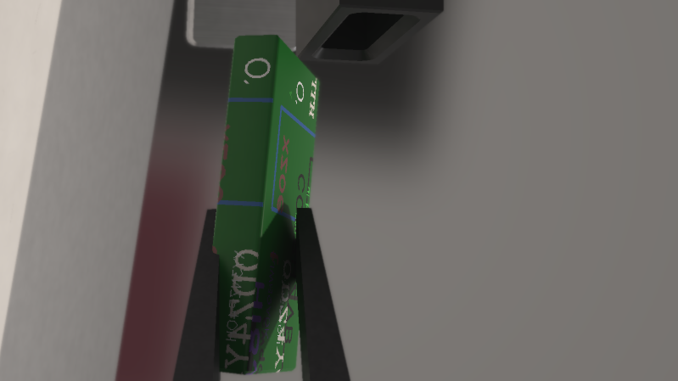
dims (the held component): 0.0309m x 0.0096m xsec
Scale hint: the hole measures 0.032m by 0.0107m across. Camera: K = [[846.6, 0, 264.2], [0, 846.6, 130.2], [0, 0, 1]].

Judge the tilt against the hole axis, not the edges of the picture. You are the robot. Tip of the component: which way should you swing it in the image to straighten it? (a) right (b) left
b

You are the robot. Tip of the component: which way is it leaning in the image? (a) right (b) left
a

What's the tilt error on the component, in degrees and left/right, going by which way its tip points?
5° right

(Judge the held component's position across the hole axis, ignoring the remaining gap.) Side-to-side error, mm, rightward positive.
-17.1 mm

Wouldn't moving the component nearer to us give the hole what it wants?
Yes

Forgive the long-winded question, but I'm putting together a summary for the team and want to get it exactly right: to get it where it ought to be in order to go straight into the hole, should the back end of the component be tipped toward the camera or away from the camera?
Away

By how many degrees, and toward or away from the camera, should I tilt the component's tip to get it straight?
4 degrees, toward the camera.

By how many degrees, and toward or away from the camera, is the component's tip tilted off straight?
4 degrees, away from the camera.
